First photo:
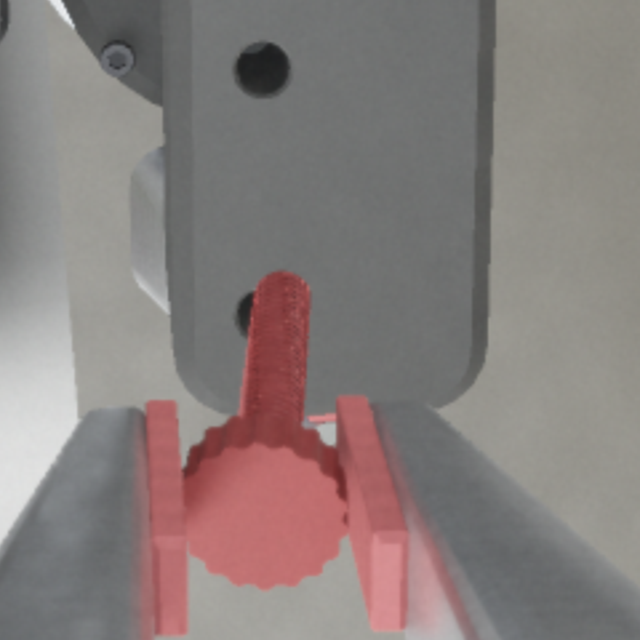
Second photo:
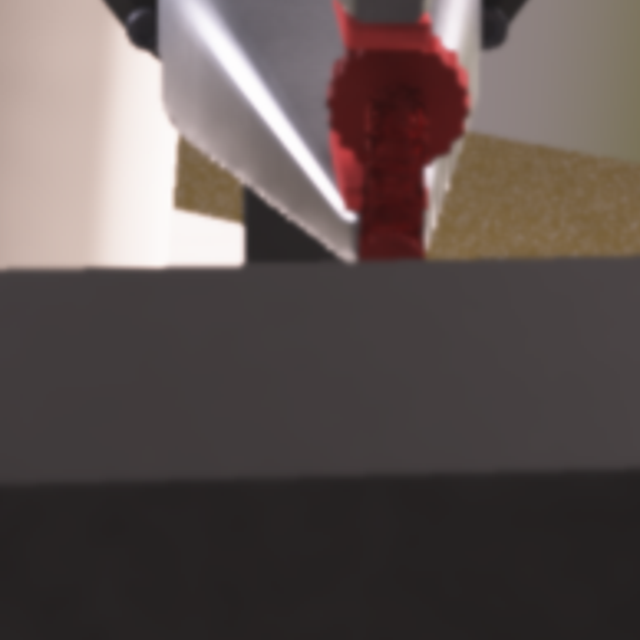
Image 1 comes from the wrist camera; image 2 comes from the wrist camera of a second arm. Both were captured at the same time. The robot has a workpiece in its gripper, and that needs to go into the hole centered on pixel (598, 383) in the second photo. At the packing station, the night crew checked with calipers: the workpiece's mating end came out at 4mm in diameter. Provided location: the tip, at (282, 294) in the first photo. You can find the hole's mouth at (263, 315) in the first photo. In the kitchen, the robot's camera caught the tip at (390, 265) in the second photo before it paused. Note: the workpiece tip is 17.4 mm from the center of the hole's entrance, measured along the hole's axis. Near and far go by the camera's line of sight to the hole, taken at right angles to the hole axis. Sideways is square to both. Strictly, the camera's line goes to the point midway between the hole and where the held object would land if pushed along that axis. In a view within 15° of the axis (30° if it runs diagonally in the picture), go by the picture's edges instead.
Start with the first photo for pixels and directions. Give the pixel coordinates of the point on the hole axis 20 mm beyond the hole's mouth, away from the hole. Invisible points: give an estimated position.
(287, 418)

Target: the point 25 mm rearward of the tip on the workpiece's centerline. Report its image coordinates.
(262, 508)

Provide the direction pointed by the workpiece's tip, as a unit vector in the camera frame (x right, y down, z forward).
[0.11, -0.34, 0.93]

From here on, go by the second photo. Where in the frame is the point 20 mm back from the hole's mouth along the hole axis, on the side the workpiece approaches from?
(520, 249)

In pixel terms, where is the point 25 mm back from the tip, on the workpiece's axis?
(398, 95)

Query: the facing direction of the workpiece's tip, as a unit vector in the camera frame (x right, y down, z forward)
[-0.10, 0.38, -0.92]

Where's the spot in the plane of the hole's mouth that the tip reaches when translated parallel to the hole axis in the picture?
(437, 384)

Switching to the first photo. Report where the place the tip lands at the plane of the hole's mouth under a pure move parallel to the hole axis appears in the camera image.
(262, 219)

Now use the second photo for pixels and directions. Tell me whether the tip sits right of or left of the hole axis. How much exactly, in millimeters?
left, 7.1 mm

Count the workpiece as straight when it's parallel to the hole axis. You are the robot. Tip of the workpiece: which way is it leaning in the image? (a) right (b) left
b

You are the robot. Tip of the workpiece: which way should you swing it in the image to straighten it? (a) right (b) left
a

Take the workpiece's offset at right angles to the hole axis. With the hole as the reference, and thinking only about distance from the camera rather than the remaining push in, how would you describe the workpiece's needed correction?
Further from the camera

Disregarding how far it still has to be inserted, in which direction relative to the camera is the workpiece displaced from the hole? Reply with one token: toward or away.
toward

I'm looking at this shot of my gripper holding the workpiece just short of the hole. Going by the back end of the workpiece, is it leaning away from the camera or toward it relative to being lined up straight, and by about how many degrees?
Toward the camera, 3°

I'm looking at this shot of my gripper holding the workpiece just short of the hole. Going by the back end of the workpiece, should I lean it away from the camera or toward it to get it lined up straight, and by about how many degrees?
Away from the camera, 3°

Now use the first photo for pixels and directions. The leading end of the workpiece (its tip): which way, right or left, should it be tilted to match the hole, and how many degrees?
Left, 10°

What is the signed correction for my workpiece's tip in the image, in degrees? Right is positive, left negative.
-10°
